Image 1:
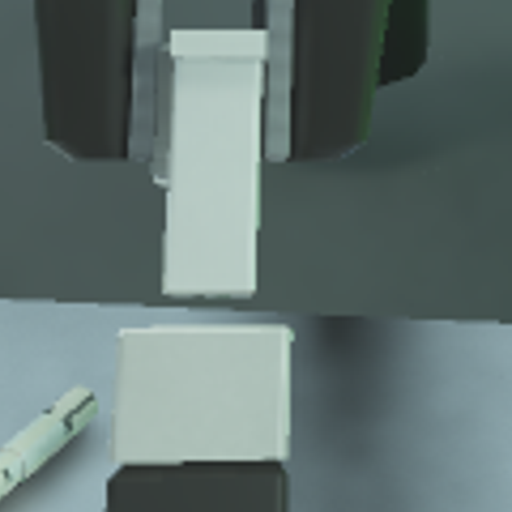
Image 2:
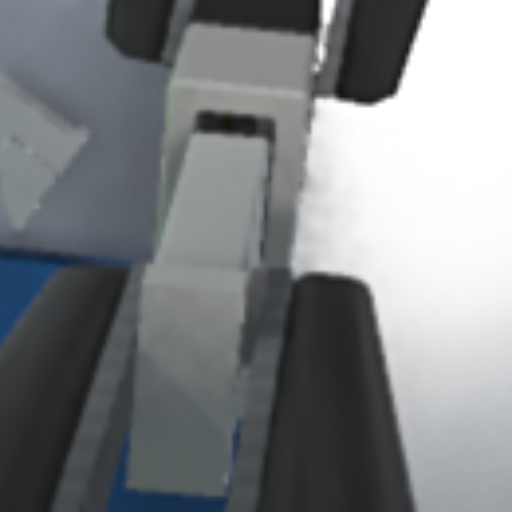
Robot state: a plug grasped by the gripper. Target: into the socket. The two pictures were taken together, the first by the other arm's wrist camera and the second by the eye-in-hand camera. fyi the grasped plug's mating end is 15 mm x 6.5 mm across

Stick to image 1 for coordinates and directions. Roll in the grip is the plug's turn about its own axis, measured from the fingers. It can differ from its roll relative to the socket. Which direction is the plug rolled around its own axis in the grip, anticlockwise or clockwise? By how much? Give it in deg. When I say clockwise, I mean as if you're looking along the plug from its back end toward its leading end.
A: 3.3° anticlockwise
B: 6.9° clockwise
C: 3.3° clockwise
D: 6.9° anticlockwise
C
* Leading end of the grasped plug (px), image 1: (210, 296)
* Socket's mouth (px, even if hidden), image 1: (208, 333)
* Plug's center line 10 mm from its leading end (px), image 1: (216, 161)
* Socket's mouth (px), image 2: (229, 192)
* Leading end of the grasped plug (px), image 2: (224, 214)
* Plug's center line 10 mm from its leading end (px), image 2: (204, 301)
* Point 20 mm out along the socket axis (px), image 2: (186, 386)
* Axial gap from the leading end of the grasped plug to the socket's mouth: 2.7 mm
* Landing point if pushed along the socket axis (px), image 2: (228, 192)
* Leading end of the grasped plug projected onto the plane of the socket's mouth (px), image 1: (208, 333)

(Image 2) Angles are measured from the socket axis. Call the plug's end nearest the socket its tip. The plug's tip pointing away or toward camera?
away

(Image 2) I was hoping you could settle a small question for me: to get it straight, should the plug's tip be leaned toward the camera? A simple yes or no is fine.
Yes
